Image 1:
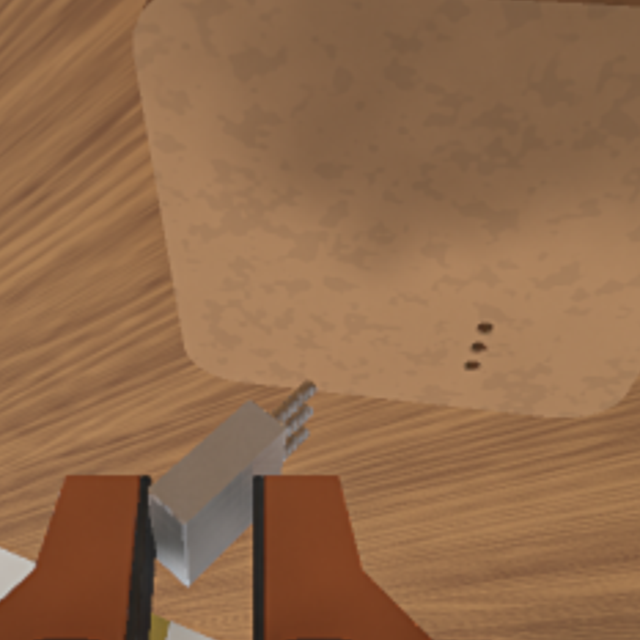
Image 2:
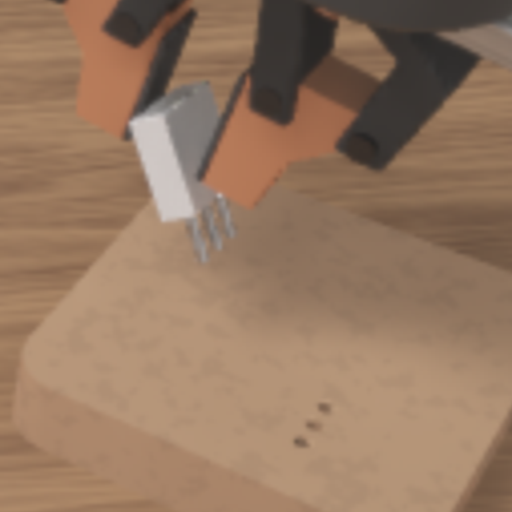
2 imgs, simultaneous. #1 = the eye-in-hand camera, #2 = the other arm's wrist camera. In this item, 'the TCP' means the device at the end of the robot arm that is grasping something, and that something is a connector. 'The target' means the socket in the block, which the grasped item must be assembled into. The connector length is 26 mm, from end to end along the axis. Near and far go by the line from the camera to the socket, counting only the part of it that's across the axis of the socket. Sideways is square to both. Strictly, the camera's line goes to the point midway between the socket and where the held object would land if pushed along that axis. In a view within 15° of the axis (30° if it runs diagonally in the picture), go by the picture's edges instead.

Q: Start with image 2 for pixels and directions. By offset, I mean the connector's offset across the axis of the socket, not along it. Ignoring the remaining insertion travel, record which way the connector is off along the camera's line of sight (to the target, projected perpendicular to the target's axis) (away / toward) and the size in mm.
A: Away, 13.8 mm
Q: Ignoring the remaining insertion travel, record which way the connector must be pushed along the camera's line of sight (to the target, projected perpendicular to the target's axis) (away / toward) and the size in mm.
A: Toward, 13.8 mm
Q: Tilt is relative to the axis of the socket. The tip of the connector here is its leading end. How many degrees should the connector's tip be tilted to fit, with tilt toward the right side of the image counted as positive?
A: -30°
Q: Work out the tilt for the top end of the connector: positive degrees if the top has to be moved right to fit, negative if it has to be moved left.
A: +30°
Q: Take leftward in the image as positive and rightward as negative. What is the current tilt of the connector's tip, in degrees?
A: -30°
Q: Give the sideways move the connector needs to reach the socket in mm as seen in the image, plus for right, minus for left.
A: +22.0 mm
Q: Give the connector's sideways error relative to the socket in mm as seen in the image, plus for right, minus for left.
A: -22.0 mm
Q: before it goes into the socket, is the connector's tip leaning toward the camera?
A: yes
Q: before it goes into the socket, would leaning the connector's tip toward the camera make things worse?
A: yes
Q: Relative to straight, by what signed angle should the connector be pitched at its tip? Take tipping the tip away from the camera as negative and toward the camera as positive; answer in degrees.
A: -16°
